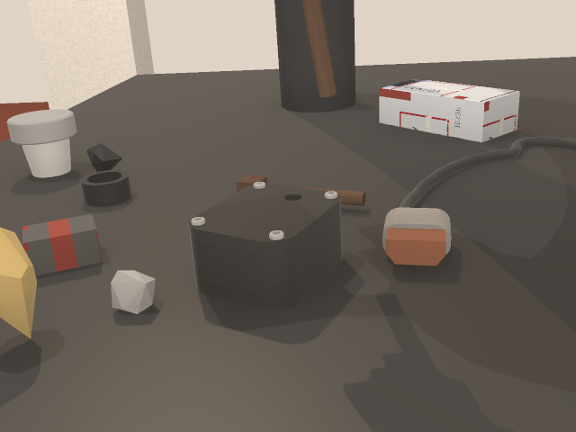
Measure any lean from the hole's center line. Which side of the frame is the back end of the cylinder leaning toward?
Left
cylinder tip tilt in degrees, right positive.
8
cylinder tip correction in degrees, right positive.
-8
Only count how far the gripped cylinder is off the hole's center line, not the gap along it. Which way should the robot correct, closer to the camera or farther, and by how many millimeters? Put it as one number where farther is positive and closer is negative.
-14.9 mm
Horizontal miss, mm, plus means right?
16.6 mm
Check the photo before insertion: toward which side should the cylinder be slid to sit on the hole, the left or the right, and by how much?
The left, 16.6 mm
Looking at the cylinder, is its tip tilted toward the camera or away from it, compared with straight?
away
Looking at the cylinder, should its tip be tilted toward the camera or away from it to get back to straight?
toward
